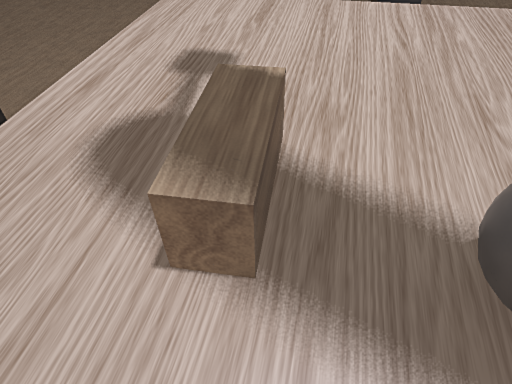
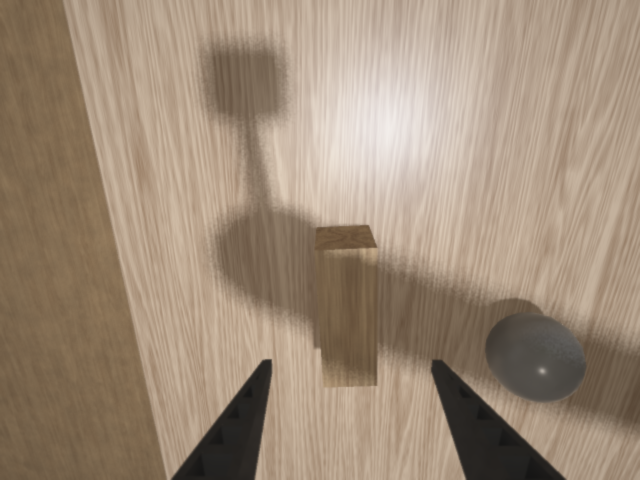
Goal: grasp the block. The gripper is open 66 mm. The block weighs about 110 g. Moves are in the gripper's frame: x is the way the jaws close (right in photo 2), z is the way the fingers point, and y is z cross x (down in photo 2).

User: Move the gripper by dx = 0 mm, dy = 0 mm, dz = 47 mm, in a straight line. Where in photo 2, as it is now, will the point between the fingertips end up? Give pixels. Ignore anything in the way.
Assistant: [345, 306]

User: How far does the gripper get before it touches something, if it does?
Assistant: All the way

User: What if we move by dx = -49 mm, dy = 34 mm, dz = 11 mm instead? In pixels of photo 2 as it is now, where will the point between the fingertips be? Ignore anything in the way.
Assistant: [247, 406]

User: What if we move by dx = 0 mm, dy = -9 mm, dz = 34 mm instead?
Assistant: [347, 304]

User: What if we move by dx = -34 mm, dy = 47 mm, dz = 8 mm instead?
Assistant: [278, 433]

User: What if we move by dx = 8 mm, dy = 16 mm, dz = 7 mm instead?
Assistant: [367, 384]

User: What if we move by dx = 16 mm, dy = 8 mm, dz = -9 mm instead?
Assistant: [393, 396]

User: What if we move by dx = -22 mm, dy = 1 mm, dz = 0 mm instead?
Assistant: [297, 366]

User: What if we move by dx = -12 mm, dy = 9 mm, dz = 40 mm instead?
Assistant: [324, 327]
